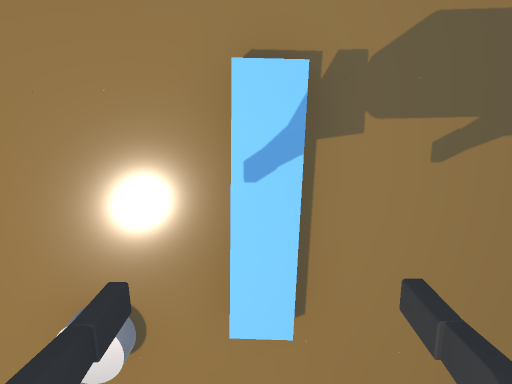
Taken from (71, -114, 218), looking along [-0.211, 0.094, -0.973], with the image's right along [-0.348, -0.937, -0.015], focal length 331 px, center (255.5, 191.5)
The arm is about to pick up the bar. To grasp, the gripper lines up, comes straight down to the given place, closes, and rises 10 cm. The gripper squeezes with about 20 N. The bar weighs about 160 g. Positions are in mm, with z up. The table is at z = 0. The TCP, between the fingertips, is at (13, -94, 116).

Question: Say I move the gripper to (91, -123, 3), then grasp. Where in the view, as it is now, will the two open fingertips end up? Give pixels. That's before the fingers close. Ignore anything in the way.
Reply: (190, 78) and (339, 74)

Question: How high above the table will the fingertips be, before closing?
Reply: 3 mm

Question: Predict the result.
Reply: It's held firmly, and lifts cleanly.

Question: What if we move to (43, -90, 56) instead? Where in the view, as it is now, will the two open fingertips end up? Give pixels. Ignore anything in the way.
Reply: (144, 185) and (328, 182)

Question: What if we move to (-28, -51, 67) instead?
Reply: (125, 338) and (300, 337)

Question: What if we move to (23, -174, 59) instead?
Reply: (316, 165) and (510, 161)

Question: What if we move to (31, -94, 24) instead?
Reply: (176, 191) and (330, 188)

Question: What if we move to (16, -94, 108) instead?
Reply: (136, 280) and (389, 277)

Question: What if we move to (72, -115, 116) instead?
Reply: (110, 110) and (419, 103)

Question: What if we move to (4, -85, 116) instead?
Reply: (119, 328) and (381, 325)
